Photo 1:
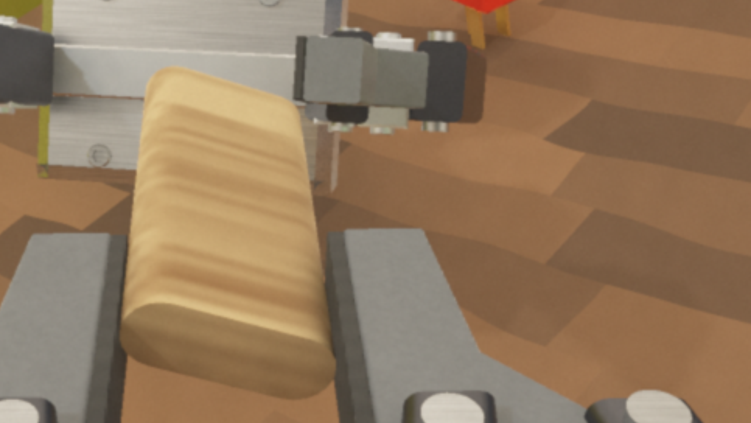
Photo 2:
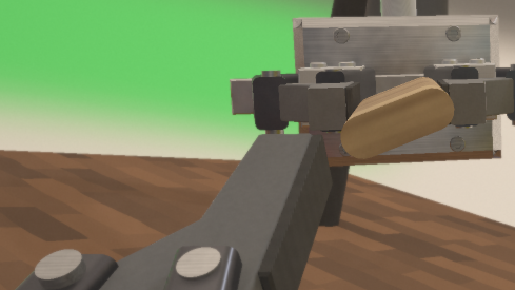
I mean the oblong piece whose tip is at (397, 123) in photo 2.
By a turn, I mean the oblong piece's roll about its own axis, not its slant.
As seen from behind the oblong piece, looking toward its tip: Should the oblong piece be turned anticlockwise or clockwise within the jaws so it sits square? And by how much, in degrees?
20 deg anticlockwise
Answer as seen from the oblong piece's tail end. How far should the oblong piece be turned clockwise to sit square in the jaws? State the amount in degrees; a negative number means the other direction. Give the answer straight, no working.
-20
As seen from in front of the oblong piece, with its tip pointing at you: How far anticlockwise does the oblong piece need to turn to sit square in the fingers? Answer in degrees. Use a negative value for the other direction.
-20
